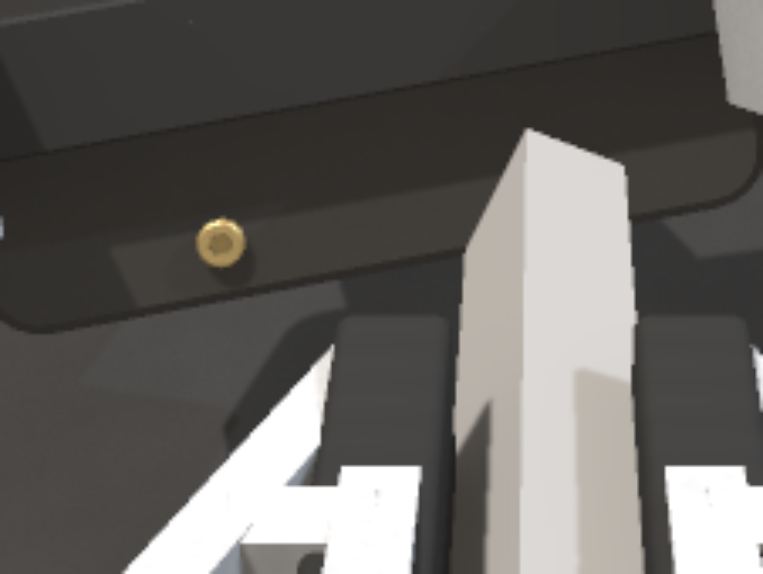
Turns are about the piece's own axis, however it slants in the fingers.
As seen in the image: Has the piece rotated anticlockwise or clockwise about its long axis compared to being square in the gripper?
clockwise
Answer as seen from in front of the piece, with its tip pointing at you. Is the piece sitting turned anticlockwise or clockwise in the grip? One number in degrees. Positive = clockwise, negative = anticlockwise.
-24
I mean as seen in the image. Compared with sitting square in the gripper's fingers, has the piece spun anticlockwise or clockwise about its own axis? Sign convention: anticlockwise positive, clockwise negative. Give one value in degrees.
-24
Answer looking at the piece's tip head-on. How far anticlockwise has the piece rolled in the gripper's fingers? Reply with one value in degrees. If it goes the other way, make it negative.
24
